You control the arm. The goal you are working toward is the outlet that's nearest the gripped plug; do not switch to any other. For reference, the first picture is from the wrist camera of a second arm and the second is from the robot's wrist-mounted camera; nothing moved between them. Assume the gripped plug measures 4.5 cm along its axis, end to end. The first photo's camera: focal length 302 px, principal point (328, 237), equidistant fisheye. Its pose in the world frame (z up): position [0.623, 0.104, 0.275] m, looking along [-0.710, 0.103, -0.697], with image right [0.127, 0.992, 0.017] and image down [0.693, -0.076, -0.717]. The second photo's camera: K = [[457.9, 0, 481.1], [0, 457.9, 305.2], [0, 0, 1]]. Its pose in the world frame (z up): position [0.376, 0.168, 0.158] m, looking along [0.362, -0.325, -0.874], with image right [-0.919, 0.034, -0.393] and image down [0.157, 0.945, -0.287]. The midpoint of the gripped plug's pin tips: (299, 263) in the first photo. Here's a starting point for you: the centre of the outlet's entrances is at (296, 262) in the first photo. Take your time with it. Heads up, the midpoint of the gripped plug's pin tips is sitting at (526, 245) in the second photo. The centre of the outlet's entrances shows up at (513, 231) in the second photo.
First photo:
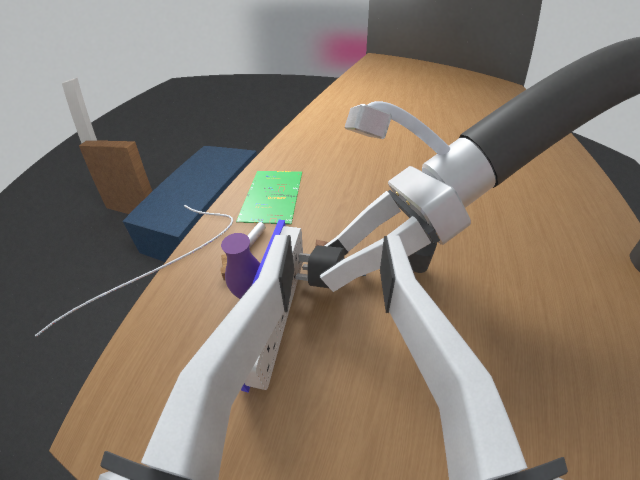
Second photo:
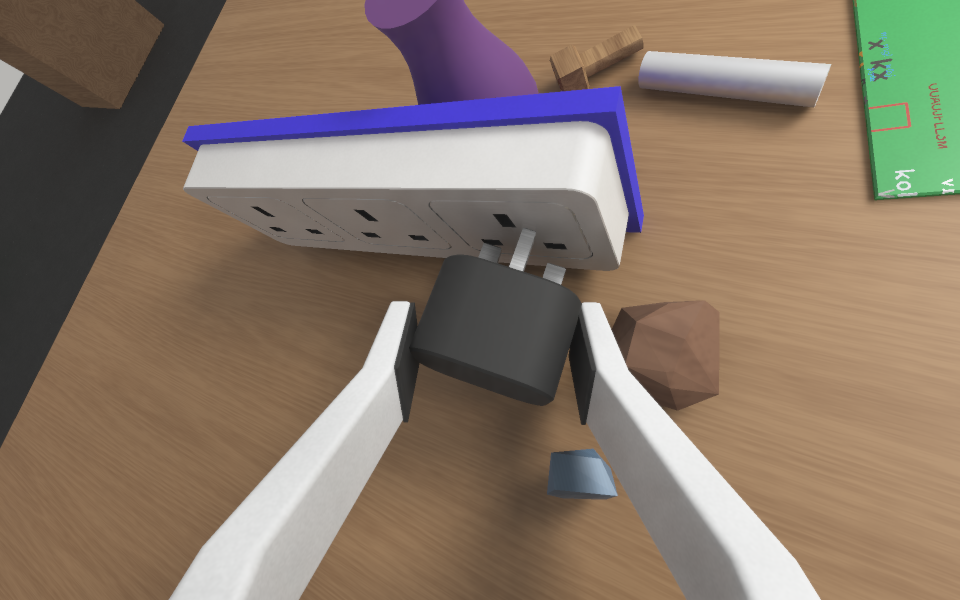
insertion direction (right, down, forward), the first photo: [-0.99, -0.12, 0.10]
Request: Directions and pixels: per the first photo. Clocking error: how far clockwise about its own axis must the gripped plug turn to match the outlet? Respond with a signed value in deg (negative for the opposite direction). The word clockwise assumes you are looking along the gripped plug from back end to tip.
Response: -21.9
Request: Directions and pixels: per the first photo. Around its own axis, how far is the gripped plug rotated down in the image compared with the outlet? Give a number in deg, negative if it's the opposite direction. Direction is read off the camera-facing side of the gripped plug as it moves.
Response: -21.9
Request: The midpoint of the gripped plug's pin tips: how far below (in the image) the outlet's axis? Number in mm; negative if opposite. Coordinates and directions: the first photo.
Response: 0.6
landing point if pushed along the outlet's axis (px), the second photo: (528, 238)
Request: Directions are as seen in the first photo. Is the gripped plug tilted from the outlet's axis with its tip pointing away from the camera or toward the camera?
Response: away
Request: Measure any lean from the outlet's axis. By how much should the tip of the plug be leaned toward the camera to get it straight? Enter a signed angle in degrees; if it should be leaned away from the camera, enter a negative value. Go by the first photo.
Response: 7.3°
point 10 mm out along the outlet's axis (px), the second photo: (506, 262)
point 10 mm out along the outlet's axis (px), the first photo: (305, 263)
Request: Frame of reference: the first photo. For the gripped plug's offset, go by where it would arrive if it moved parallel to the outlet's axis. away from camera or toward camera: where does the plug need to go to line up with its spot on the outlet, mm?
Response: toward camera, 5.9 mm
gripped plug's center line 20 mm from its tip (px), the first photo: (317, 265)
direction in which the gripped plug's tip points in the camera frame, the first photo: [-0.97, -0.10, 0.22]
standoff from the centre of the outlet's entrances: 2.1 mm
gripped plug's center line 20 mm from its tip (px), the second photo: (506, 302)
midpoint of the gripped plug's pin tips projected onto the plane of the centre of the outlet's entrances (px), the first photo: (297, 263)
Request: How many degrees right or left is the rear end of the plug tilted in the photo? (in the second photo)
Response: 6.2° left.
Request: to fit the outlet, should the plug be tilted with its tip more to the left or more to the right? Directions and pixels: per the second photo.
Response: left
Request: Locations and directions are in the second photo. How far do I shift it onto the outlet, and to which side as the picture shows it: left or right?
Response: 5.0 mm to the left
